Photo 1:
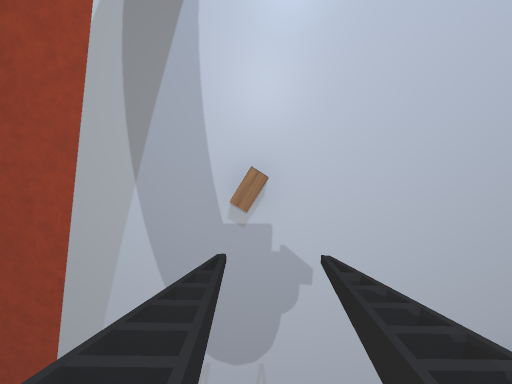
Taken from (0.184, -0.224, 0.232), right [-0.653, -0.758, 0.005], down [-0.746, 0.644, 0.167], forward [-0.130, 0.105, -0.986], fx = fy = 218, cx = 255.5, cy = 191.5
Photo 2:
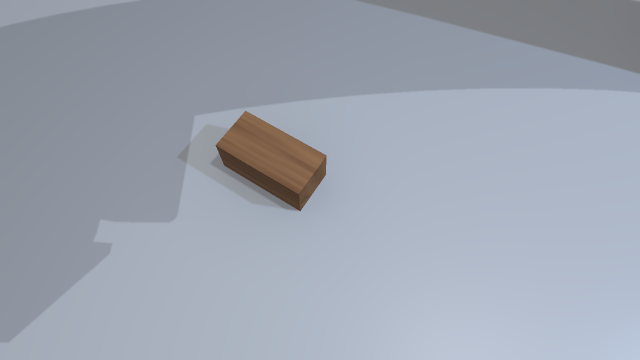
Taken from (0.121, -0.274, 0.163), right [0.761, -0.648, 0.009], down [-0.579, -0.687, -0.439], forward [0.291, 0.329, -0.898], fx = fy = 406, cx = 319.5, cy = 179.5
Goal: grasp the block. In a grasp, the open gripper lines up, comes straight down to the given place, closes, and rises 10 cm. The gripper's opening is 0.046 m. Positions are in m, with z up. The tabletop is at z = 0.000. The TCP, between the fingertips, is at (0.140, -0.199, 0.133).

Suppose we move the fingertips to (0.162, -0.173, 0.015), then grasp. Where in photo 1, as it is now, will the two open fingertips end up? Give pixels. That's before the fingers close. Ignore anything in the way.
(207, 204) and (252, 205)

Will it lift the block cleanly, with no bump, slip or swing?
No
